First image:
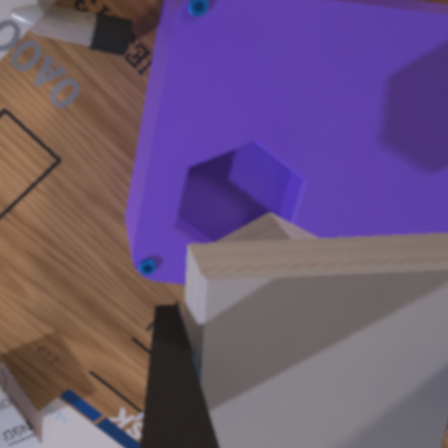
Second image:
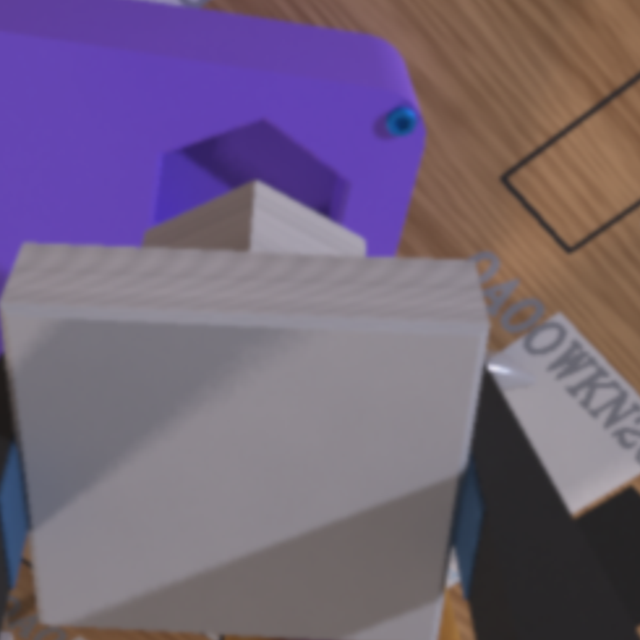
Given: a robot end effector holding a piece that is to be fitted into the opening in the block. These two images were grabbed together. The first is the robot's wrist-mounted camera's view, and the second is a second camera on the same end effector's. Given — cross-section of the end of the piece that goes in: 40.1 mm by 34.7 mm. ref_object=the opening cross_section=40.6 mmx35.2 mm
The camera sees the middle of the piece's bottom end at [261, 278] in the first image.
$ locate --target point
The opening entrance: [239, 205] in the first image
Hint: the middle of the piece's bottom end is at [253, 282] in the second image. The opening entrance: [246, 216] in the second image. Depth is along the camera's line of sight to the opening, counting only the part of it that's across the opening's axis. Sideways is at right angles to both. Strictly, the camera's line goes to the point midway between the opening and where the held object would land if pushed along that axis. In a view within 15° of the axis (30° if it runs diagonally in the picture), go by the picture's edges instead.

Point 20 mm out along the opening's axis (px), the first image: [255, 235]
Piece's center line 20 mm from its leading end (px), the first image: [286, 318]
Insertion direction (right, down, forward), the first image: [0.00, -0.45, 0.89]
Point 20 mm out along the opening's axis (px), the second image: [245, 273]
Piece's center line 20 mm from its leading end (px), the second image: [247, 361]
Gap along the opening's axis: 32.8 mm
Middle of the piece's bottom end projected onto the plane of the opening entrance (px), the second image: [252, 187]
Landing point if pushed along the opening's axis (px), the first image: [234, 223]
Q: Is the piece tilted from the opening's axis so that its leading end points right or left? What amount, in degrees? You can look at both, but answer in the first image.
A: 3° left
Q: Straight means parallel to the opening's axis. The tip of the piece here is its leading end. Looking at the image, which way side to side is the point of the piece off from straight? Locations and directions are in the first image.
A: Left
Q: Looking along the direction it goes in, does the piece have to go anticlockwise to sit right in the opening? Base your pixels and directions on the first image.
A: No
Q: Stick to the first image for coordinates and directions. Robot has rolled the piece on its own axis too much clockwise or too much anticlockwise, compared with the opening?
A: anticlockwise
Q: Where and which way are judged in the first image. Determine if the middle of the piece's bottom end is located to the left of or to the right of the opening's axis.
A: Left
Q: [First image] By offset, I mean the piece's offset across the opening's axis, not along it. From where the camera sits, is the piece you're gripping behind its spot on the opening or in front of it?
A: Behind
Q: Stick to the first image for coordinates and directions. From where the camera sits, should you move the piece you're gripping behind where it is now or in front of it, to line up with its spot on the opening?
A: In front
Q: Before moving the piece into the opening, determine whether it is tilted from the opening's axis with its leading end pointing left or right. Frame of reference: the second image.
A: Right
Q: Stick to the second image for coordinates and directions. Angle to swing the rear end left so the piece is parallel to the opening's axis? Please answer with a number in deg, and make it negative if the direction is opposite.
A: -2
